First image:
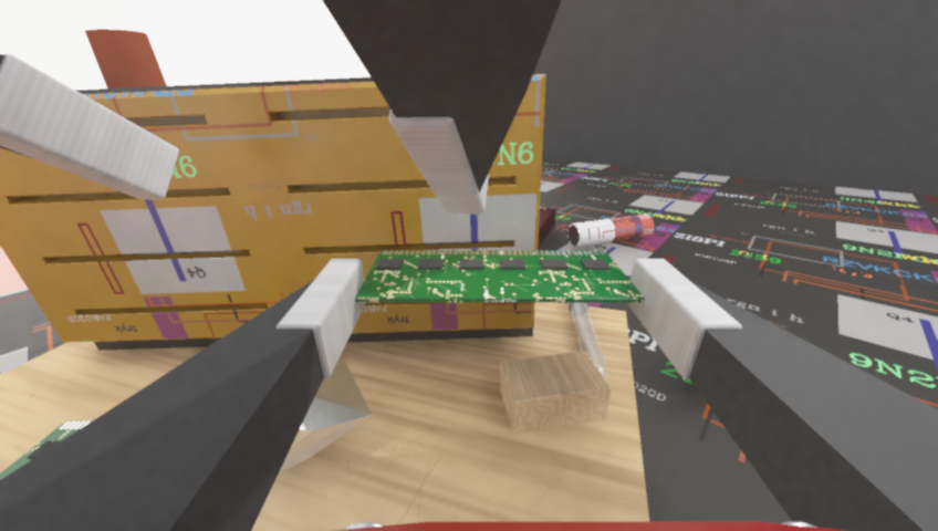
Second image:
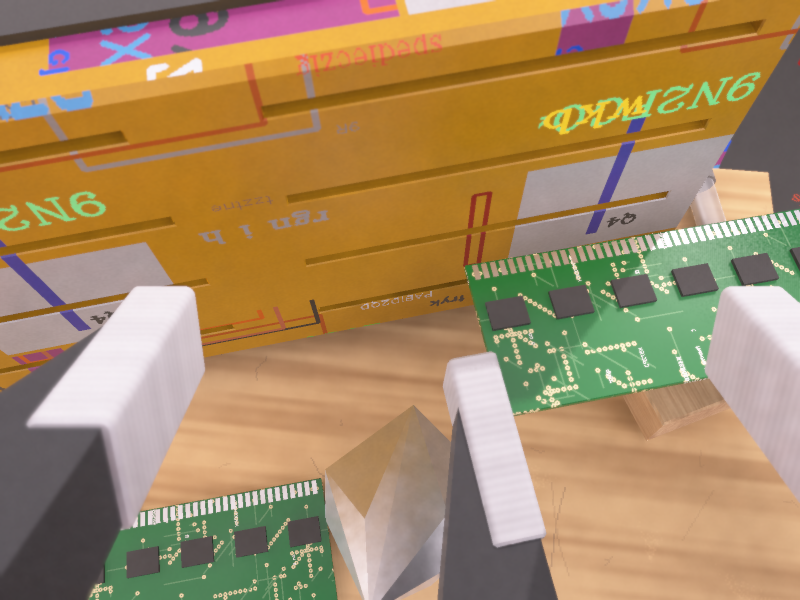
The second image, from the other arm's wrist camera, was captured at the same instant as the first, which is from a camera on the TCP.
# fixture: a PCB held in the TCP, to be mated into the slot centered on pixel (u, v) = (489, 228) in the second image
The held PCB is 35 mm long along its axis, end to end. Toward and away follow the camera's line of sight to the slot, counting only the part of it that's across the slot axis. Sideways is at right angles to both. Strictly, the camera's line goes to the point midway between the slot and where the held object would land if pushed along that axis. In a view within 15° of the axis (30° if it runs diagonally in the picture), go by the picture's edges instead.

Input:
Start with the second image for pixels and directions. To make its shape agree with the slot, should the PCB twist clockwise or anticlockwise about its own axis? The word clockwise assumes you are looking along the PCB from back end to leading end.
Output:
anticlockwise

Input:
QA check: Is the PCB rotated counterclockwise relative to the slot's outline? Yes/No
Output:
No

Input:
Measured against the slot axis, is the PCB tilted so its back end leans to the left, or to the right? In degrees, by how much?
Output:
0°
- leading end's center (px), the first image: (492, 252)
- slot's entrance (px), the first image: (408, 247)
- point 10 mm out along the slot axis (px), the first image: (404, 257)
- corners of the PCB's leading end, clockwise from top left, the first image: (386, 250), (599, 250), (599, 254), (386, 254)
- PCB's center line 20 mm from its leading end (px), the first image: (496, 277)
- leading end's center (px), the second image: (645, 236)
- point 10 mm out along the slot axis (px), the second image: (501, 266)
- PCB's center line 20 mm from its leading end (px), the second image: (677, 315)
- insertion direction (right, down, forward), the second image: [-0.20, -0.88, 0.43]
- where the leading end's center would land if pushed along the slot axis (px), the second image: (630, 199)
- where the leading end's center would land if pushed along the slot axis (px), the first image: (491, 242)

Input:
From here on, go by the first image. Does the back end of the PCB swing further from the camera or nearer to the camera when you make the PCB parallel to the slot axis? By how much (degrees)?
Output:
0°

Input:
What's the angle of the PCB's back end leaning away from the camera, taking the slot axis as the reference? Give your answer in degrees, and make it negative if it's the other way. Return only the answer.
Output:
0
